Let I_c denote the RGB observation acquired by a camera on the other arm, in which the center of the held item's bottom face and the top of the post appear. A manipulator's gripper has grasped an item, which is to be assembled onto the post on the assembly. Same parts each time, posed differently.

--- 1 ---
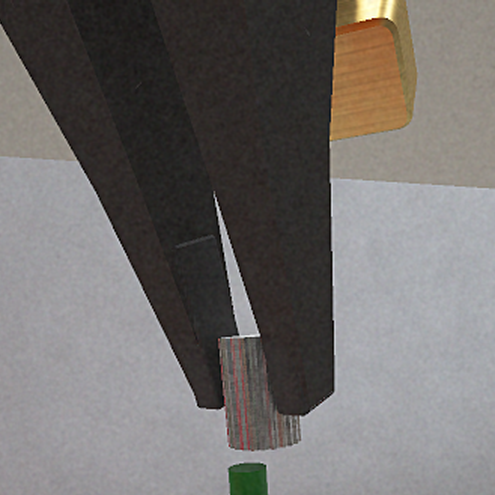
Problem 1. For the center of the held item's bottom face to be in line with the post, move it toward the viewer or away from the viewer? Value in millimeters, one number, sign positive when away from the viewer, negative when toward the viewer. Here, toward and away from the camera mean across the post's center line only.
-2.8
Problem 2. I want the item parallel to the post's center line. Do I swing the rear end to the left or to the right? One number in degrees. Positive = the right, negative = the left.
+1.3
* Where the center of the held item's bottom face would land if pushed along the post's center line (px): x=266, y=462

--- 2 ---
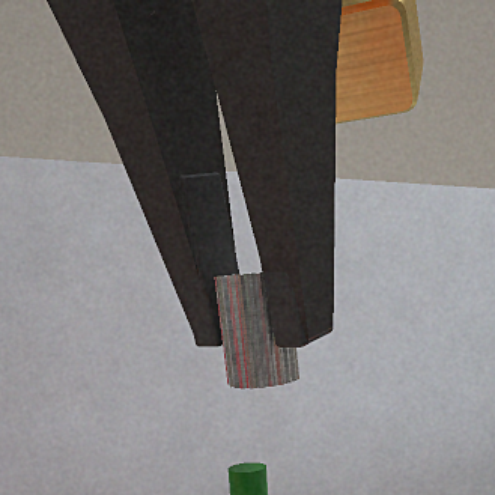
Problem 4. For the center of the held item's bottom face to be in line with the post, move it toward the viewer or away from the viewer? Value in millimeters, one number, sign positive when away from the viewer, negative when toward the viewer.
-5.9
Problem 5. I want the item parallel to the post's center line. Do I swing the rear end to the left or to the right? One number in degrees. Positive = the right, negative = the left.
+2.7
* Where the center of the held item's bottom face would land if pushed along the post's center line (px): x=268, y=458

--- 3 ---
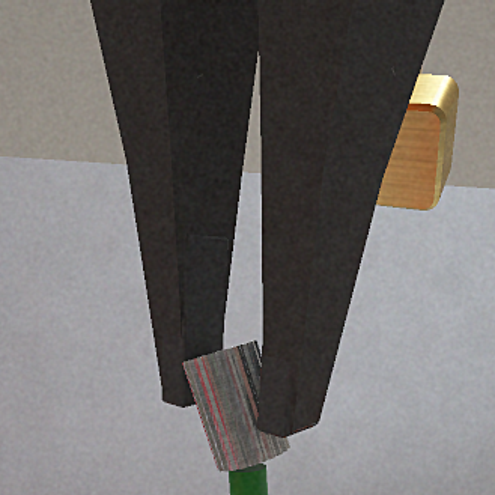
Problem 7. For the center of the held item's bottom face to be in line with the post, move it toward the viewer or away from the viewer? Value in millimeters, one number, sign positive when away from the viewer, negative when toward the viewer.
+1.8
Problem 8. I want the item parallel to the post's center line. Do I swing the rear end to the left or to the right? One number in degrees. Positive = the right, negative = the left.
+13.7
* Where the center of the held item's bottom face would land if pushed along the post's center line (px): x=254, y=469

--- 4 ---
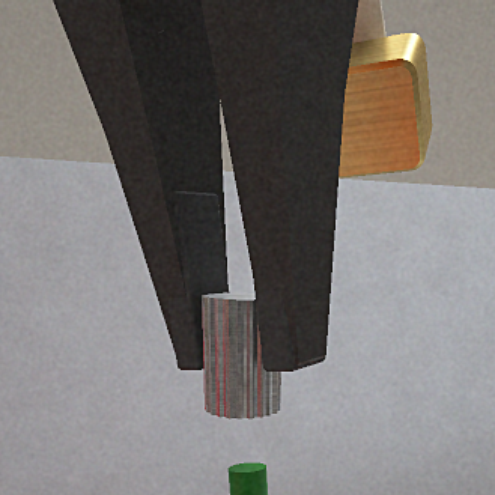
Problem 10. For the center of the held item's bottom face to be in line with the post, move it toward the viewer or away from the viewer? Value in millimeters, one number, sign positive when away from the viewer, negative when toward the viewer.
0.0
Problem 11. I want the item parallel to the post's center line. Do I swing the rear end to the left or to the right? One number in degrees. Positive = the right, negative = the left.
-3.4
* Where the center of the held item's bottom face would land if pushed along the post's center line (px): x=246, y=467

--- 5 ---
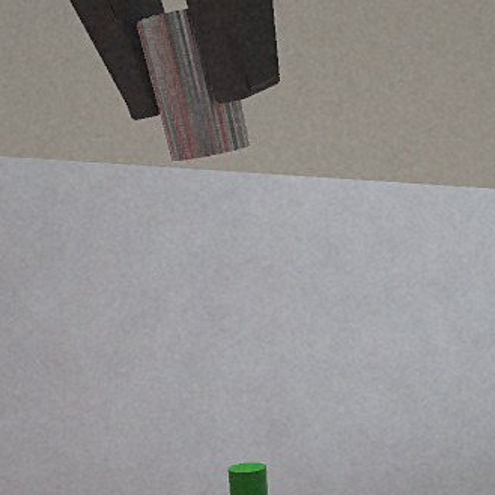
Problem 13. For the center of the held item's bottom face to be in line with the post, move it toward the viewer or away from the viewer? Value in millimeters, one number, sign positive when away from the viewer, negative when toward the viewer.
-2.4
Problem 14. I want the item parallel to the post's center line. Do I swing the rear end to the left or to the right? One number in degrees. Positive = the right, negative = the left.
+9.5
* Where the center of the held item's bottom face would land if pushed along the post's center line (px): x=233, y=465

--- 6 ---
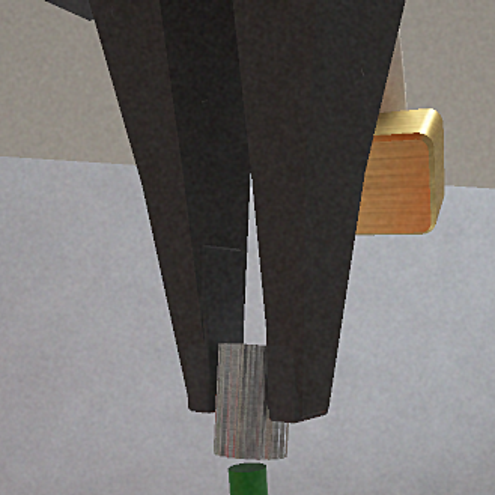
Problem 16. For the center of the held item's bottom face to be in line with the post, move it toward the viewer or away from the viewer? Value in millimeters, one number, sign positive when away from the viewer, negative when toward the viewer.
-1.4
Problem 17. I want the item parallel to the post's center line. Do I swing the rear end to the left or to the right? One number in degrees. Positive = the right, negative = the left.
-6.9
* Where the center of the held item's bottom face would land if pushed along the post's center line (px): x=251, y=465

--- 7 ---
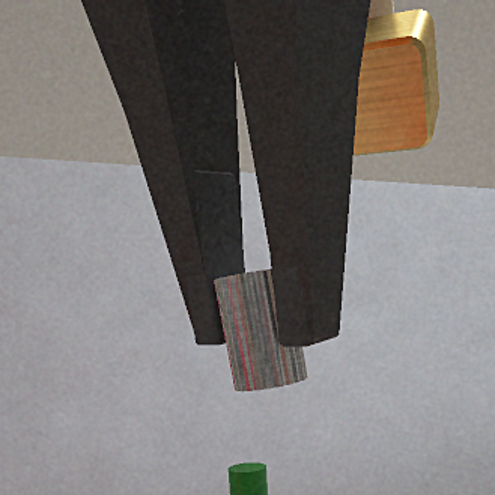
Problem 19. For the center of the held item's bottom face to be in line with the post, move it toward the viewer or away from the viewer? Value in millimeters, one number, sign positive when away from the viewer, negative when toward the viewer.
-2.6
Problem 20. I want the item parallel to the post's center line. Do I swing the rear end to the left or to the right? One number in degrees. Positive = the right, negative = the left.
+6.7
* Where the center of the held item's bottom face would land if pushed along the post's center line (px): x=276, y=461

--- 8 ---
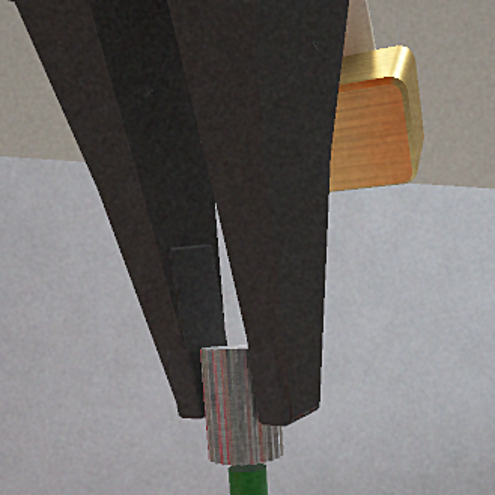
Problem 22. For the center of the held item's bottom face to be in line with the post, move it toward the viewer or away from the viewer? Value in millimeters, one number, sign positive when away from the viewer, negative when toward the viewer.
0.0
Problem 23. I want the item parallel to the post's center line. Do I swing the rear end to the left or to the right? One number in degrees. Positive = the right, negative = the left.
0.0
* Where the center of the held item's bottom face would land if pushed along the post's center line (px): x=247, y=467
